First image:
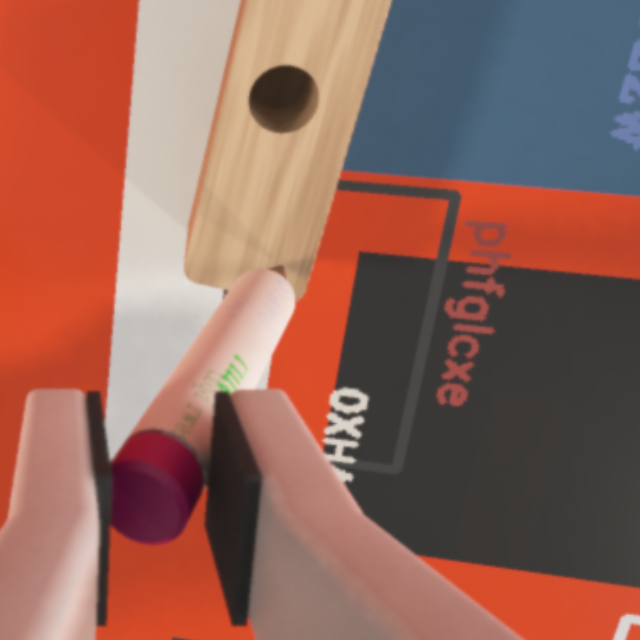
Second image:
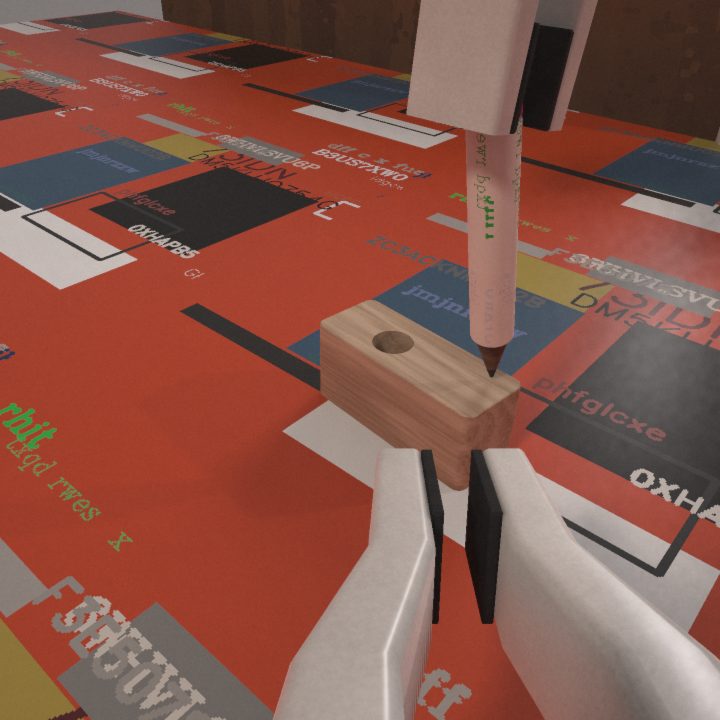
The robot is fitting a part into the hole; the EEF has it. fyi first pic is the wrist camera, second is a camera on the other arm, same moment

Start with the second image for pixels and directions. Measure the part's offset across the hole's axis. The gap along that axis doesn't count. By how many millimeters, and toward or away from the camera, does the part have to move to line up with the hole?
16 mm away from the camera.
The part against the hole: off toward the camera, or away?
toward the camera
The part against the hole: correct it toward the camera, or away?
away
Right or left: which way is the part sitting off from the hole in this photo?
right
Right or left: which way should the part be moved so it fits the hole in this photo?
left
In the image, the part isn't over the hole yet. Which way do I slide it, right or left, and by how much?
Left, 34 mm
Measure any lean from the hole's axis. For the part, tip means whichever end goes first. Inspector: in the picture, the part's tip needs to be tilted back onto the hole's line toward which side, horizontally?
Left
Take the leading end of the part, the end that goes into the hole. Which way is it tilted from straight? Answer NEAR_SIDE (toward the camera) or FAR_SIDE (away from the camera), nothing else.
FAR_SIDE
